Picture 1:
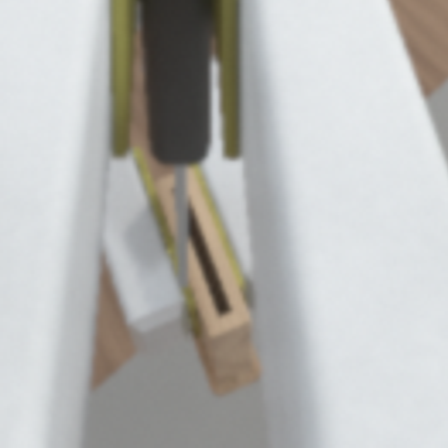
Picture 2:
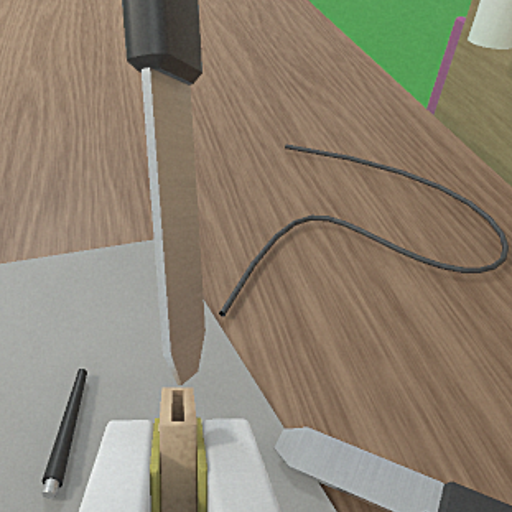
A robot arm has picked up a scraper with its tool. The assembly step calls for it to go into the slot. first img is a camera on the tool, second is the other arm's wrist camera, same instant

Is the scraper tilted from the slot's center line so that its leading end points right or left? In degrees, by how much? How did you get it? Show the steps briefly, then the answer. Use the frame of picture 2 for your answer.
Leading end at [188, 378]
50 mm back along its center line: [171, 133]
If it were straight, that would be at [185, 133]
The difference has a component of 14.0 px left
At about 5.07 px/mm, that's 14.0 / 5.07 = 2.8 mm
Its back end leans asin(2.8 / 50) = 3° that way, so its leading end points right
So: 3° right
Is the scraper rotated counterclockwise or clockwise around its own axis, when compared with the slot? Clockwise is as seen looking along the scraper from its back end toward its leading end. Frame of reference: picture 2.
clockwise
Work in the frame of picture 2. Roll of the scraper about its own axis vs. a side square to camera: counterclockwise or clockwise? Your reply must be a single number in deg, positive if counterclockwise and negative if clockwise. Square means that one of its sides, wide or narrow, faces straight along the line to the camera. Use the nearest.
-21
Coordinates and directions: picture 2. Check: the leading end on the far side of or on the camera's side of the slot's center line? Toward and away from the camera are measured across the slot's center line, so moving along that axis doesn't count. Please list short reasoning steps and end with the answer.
Picture 2: leading end at [188, 378], slot at [177, 404]
Picture 1: leading end at [183, 233], slot at [200, 248]
Let g be the gap along the axis, d the offset away from picture 2's camera, and s the offset to the right in picture 2
s ≈ 2.3 mm
In picture 2 it looks 5.5 mm out along the axis: 0.96 g + 0.3 d = 5.5
In picture 1 it looks 2.7 mm out along the axis: 0.26 g - 0.94 d - 0.21 s = 2.7
Solving: g = 6.2 mm, d = -1.7 mm
So: camera's side
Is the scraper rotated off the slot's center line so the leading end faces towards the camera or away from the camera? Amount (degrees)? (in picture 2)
1° away
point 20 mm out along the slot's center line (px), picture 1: [195, 212]
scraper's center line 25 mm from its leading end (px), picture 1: [181, 179]
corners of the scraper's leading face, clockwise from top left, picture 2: [177, 385], [194, 371], [198, 371], [181, 385]
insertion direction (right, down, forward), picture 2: [0.02, 0.98, 0.17]
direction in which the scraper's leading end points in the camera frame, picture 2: [0.07, 0.98, 0.19]
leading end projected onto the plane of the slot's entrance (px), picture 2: [188, 406]
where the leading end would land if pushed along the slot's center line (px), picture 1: [185, 244]
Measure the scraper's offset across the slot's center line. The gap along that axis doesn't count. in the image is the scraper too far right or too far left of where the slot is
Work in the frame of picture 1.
too far left
